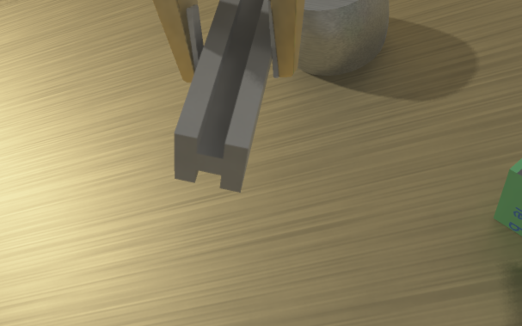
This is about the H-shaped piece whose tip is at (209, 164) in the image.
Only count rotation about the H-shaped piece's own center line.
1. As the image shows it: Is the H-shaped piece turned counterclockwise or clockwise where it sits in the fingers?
Clockwise
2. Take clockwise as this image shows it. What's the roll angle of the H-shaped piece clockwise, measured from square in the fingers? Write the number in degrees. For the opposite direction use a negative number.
18
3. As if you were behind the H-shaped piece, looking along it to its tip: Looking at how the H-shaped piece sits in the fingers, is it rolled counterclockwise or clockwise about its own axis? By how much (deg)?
18° counterclockwise
